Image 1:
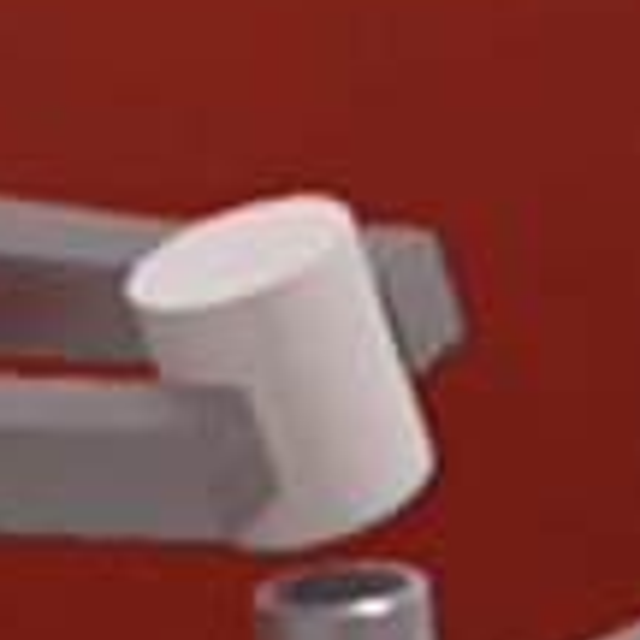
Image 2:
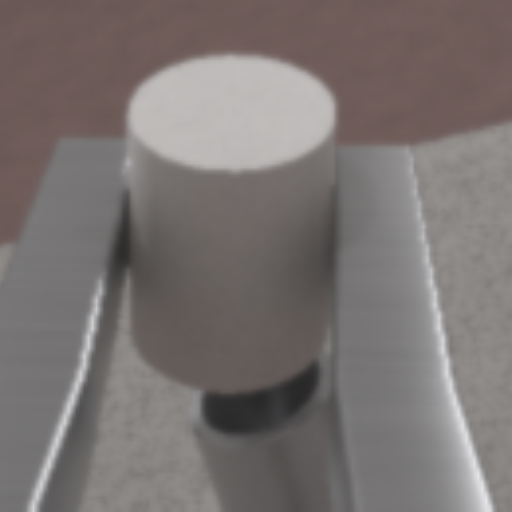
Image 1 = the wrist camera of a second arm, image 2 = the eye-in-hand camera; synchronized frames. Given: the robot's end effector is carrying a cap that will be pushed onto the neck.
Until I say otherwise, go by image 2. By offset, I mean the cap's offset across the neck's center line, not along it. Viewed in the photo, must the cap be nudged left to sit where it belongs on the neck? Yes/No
No

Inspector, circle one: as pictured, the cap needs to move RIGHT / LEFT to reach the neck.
Right

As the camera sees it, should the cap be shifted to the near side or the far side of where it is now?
the far side

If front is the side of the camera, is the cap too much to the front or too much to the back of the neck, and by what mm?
Too much to the front, 0.8 mm.

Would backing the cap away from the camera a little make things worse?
No

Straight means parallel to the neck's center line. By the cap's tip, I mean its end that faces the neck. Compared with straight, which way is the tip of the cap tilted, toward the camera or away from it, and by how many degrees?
Away from the camera, 7°

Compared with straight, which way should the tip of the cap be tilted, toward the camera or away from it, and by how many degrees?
Toward the camera, 7°

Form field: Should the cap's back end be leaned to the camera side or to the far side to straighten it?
The back end should be leaned 7° to the far side.

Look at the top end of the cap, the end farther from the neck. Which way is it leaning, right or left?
Right
